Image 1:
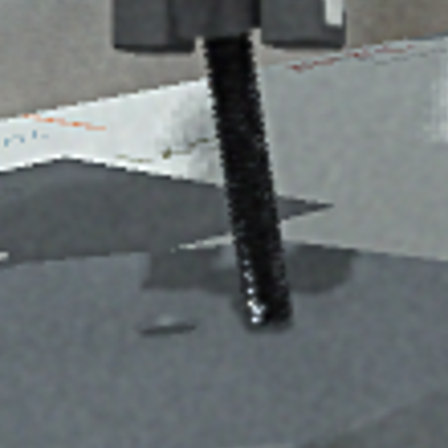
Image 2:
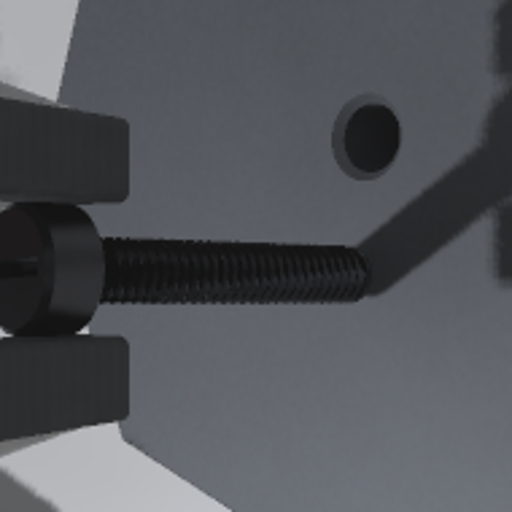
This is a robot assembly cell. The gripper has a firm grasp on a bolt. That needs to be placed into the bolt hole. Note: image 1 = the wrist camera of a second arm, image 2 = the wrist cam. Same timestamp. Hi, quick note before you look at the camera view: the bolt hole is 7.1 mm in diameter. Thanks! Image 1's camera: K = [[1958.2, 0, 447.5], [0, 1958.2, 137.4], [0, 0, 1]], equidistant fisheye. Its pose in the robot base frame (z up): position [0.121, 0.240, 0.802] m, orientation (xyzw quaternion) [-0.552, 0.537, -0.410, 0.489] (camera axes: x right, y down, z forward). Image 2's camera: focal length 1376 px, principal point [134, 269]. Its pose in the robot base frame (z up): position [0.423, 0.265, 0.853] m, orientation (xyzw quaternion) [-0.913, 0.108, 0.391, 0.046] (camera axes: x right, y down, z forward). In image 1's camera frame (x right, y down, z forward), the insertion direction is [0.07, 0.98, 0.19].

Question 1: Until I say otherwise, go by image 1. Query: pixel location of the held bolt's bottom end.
[269, 317]
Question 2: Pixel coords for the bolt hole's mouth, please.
[167, 325]
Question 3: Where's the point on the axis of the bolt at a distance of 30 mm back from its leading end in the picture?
[231, 71]
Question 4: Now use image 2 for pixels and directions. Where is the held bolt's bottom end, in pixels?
[351, 274]
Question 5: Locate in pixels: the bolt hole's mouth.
[366, 137]
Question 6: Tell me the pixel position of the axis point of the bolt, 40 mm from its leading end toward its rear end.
[20, 269]
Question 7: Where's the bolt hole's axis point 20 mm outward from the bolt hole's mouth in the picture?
[234, 122]
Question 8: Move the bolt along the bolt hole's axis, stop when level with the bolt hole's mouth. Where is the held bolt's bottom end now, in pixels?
[361, 274]
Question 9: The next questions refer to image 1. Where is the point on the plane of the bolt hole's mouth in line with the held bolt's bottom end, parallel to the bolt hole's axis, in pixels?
[271, 330]
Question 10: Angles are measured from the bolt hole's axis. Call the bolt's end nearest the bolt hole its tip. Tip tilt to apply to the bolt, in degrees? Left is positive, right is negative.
+3°
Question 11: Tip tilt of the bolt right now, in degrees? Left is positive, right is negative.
-3°
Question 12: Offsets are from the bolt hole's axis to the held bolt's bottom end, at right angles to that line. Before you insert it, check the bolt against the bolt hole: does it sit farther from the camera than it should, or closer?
Closer
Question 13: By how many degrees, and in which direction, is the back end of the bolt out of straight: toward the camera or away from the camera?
5°, toward the camera
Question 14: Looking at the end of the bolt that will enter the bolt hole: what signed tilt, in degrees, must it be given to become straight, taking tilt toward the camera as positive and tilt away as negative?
5°
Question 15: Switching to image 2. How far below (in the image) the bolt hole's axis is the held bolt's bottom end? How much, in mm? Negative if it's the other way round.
14.0
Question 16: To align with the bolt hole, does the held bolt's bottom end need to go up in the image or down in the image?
up
